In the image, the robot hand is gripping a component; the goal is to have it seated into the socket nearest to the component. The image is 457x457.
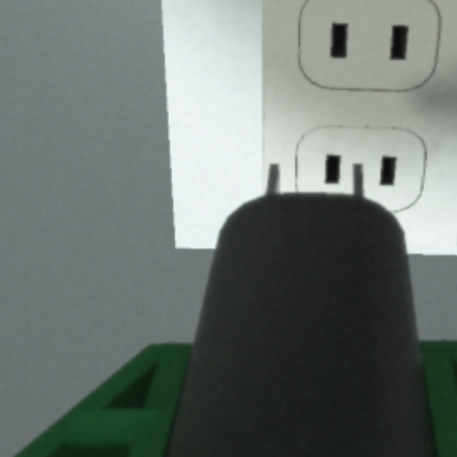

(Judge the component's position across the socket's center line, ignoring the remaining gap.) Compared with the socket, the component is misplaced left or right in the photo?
Left
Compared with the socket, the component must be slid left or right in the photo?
Right
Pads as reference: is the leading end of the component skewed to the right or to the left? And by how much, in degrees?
1° right
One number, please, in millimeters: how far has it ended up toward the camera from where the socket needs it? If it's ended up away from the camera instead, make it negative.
-2.0 mm
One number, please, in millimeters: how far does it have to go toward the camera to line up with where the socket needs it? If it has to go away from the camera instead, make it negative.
+2.0 mm
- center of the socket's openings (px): x=369, y=41
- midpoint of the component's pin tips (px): x=316, y=178
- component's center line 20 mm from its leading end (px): x=311, y=278
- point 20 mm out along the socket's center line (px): x=374, y=91
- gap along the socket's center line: 42.3 mm
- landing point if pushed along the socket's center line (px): x=321, y=51
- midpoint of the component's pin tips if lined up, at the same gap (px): x=382, y=166
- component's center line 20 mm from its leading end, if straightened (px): x=312, y=278
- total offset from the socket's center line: 10.4 mm
